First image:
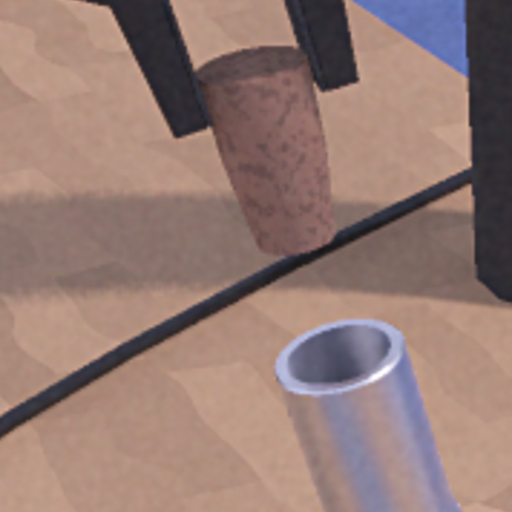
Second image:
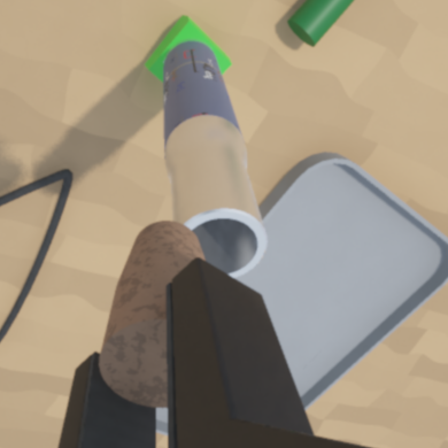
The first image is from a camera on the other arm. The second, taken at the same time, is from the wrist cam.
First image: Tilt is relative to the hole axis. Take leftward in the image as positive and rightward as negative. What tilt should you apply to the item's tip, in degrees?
-4°
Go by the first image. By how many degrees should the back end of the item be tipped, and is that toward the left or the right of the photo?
4°, toward the left.
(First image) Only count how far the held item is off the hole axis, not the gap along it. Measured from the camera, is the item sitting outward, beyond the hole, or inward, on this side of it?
Outward
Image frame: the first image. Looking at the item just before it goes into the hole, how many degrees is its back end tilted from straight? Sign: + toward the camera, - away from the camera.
-6°
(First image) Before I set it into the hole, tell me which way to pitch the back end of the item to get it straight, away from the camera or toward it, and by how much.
Toward the camera by 6°
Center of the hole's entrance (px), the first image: (338, 354)
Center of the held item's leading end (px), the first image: (296, 239)
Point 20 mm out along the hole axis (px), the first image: (297, 232)
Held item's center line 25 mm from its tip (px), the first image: (253, 71)
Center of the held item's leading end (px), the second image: (166, 249)
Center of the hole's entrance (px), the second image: (220, 248)
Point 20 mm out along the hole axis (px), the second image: (232, 323)
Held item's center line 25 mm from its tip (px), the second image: (163, 361)
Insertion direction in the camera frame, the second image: [0.00, -0.63, 0.77]
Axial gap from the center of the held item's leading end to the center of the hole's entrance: 11.6 mm
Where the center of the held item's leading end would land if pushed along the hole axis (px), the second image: (166, 210)
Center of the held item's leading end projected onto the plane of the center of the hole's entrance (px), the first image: (319, 307)
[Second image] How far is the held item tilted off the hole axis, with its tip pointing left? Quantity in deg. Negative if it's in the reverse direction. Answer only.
-1
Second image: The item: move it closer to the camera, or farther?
Farther
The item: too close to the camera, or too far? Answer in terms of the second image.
Too close
